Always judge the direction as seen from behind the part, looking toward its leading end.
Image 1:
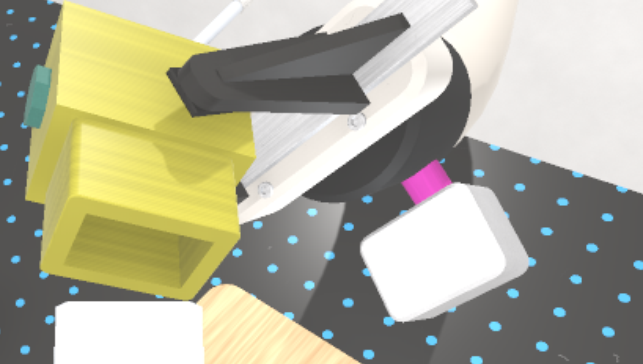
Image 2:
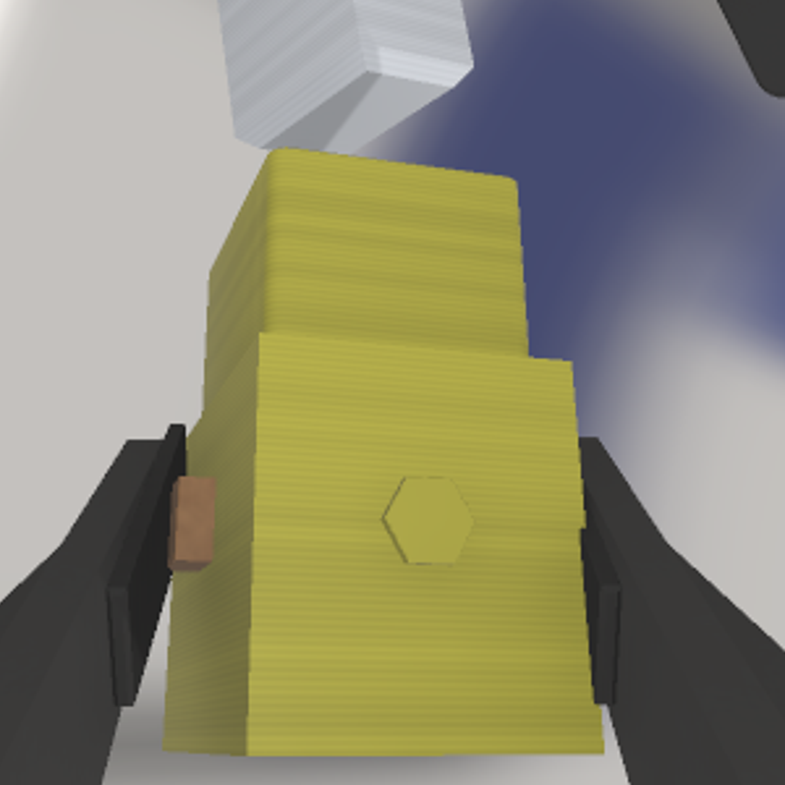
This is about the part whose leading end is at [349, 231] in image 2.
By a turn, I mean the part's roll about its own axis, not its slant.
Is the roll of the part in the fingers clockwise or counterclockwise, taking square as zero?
clockwise
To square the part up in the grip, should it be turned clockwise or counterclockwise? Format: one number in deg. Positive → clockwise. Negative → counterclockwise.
-17
